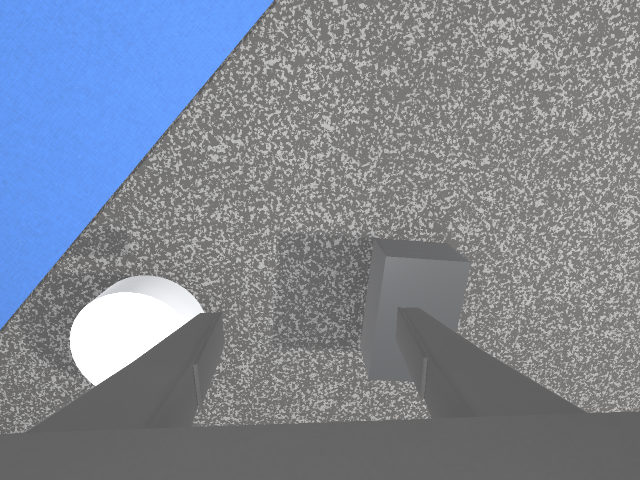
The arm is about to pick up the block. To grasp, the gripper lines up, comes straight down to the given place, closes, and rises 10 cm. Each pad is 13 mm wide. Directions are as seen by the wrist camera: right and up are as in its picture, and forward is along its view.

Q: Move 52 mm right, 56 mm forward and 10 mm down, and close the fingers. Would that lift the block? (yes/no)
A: yes
